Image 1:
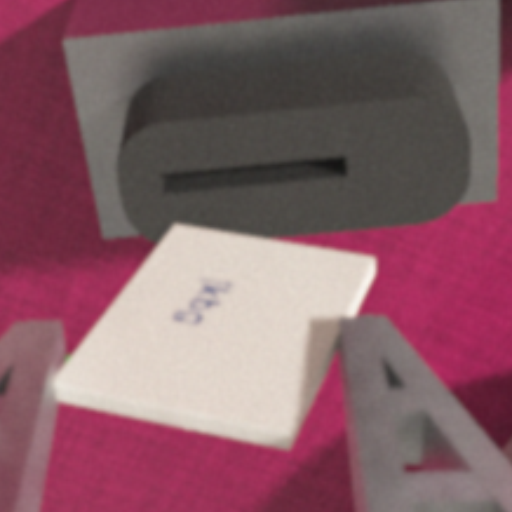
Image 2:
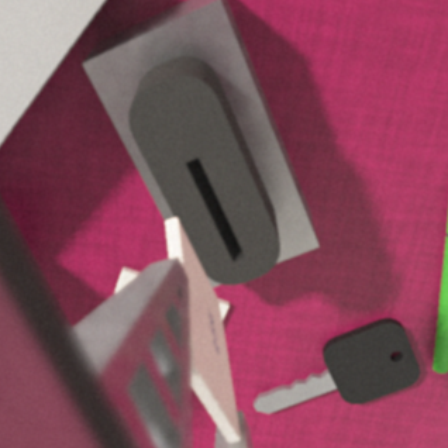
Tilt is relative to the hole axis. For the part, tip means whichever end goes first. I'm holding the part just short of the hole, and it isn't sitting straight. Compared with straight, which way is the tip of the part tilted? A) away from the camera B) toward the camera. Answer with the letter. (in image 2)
B
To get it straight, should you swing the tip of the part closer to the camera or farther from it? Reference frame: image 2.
farther
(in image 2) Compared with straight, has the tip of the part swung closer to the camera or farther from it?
closer
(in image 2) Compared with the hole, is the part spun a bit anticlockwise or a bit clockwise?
clockwise
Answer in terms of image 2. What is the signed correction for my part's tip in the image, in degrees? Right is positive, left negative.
8°
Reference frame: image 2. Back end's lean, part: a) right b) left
a
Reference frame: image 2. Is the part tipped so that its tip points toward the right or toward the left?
Its tip points toward the left.
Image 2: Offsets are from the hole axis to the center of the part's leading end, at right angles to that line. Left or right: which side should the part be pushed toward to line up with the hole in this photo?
right
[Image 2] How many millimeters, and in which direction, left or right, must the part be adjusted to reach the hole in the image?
4.0 mm, right
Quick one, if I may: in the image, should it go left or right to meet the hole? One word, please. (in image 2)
right
